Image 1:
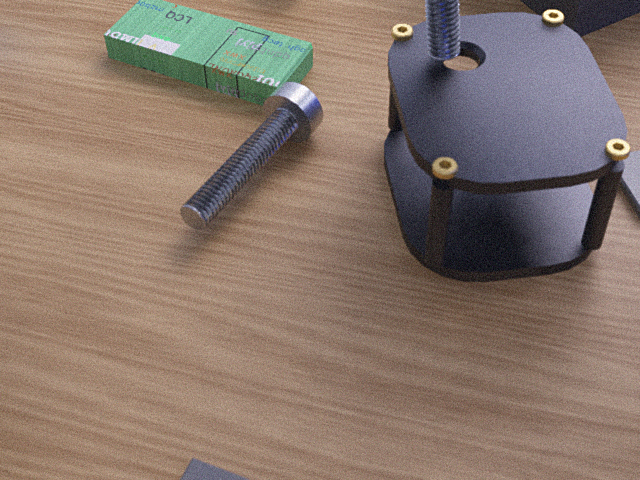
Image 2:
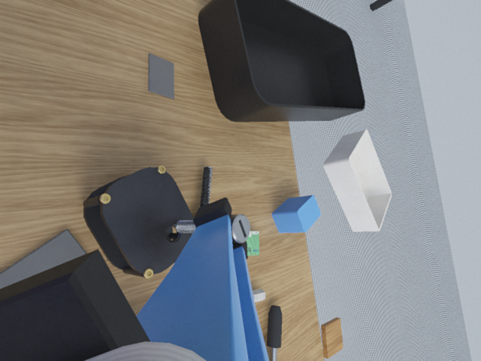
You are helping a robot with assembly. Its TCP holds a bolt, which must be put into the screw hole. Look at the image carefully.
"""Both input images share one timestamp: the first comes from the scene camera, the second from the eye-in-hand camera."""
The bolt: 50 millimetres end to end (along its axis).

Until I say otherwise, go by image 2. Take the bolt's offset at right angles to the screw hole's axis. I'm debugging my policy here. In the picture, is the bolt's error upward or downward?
Upward

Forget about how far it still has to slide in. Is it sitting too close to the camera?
No

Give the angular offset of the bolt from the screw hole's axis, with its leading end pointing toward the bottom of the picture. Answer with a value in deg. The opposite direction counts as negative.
-4

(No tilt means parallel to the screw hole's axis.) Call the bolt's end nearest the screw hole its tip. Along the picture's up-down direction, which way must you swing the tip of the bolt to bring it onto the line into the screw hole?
Downward

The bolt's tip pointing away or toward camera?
toward

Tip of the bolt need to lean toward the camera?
No
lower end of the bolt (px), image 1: (443, 52)
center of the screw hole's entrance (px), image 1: (461, 55)
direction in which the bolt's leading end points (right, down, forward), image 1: [0.11, 0.74, 0.66]
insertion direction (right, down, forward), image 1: [0.01, 0.67, 0.74]
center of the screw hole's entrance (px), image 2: (173, 233)
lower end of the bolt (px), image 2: (180, 226)
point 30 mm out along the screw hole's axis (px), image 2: (202, 232)
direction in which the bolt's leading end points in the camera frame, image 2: [-0.78, 0.07, 0.62]
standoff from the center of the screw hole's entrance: 2.6 mm
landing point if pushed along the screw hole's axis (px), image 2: (178, 226)
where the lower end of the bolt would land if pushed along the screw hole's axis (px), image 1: (442, 61)

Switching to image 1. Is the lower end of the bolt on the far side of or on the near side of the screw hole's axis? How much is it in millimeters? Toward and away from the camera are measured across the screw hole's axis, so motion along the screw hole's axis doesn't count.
near side, 3.0 mm

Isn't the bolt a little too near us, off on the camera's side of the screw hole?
Yes

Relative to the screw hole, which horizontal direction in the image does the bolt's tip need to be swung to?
Left

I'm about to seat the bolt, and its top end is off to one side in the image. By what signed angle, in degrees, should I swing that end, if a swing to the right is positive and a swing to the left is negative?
6°
